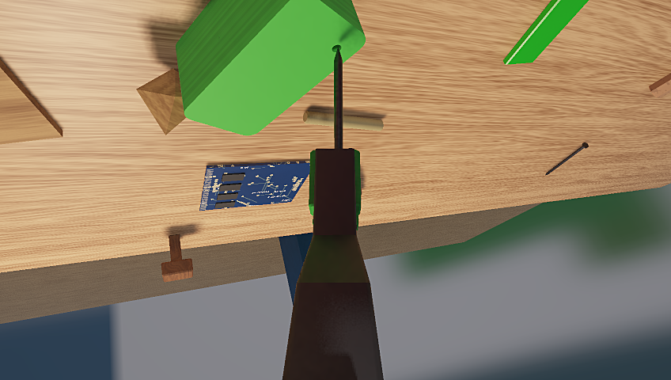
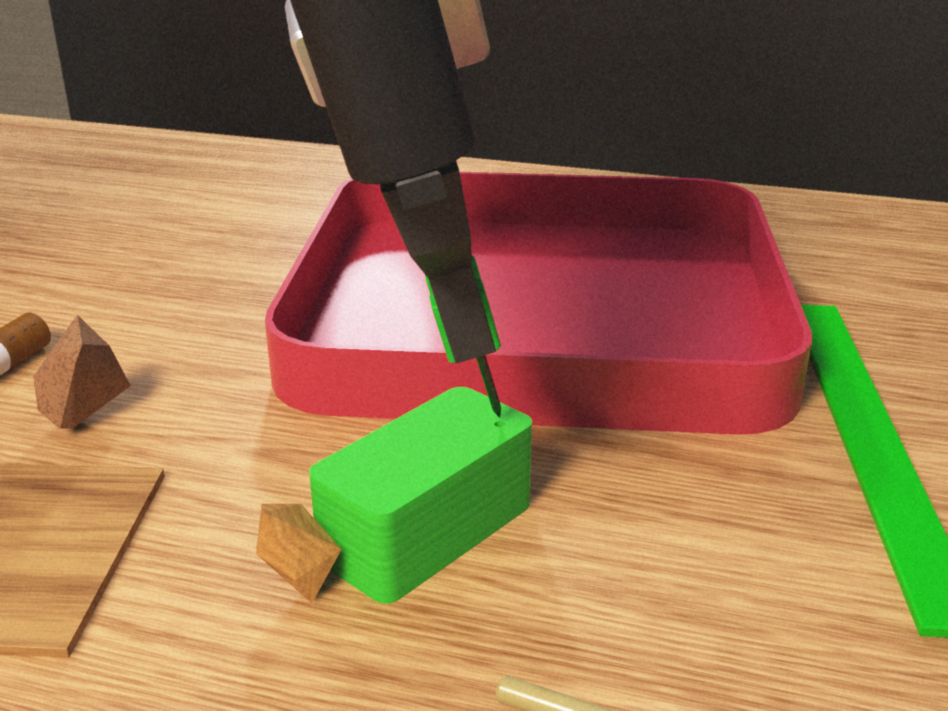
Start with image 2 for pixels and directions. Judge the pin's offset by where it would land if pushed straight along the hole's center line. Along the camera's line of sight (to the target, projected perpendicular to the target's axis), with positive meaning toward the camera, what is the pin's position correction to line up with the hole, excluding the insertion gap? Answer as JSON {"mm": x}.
{"mm": 1.5}
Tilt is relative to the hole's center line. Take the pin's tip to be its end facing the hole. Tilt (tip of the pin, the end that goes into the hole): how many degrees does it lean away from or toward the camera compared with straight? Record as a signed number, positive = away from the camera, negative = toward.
18.1°
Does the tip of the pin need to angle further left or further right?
Further left
